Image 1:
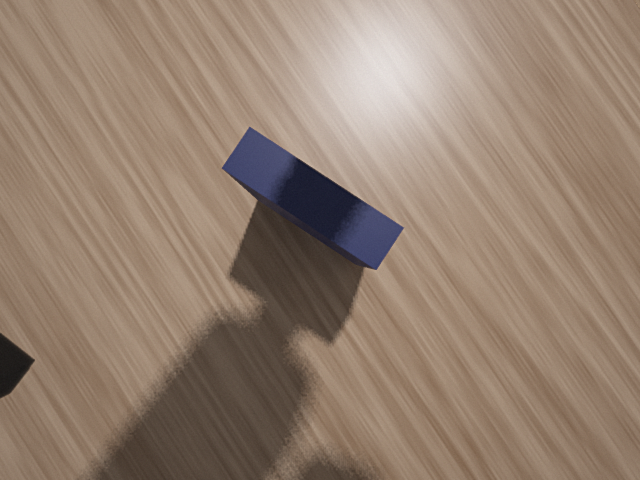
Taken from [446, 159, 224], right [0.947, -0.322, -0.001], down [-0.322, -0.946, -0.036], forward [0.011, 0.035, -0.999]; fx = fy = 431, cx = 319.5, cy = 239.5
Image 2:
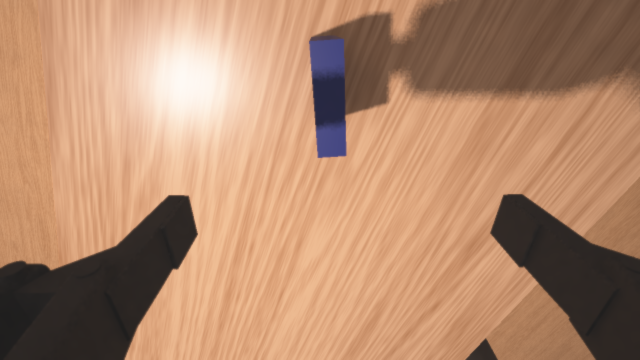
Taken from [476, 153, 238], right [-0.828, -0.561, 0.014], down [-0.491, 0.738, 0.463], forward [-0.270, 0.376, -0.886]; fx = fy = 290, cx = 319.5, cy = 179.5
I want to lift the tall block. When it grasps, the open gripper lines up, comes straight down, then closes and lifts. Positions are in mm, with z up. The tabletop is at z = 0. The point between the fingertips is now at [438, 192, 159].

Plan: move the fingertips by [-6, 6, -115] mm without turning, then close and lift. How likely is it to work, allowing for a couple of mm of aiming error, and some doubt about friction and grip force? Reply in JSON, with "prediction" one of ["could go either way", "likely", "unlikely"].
{"prediction": "likely"}

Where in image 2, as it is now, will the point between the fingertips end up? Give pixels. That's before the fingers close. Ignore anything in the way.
[332, 130]

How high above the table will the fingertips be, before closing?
44 mm

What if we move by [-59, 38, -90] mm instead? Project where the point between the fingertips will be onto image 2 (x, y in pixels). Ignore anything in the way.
[368, 218]

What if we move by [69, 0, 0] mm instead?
[135, 94]

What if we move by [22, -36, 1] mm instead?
[360, 81]

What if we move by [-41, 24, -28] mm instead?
[379, 256]

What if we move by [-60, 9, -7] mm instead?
[447, 285]

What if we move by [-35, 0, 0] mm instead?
[425, 259]

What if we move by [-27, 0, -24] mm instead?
[390, 211]

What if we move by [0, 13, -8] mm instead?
[323, 225]
